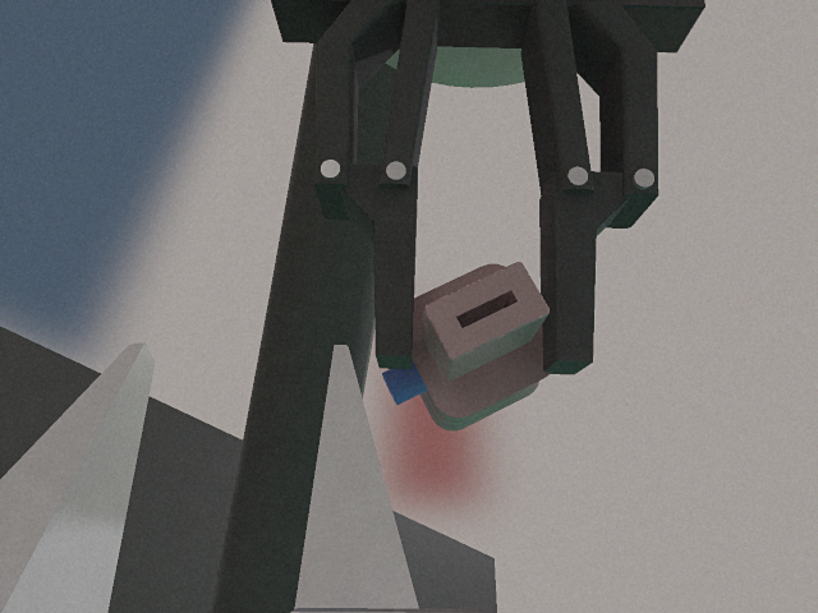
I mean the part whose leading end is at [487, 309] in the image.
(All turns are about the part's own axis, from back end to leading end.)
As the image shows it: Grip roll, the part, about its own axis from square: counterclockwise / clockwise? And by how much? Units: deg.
Counterclockwise, 28°

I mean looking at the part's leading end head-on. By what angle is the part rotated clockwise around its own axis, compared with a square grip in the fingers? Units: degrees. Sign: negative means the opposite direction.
-28

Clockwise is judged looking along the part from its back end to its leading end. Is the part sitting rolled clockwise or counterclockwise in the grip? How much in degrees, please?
Clockwise, 28°

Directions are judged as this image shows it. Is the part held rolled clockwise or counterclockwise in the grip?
Counterclockwise
